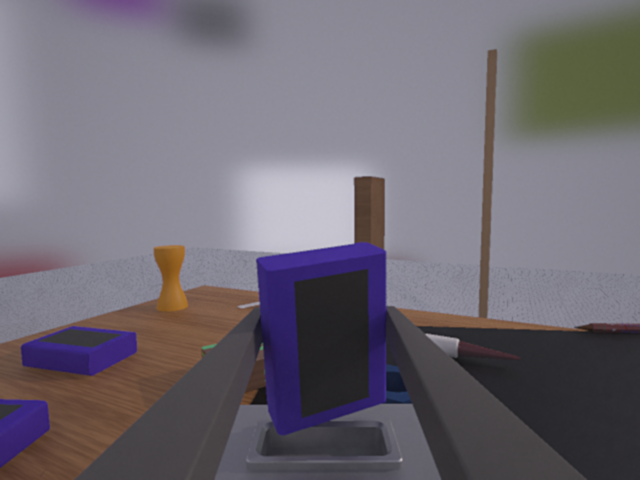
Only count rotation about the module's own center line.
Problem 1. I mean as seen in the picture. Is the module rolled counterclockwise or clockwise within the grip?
counterclockwise
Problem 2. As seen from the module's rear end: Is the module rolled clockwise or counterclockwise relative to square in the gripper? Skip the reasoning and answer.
counterclockwise
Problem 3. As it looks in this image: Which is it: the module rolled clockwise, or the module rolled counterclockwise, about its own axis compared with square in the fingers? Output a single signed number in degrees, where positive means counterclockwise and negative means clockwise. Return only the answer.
23
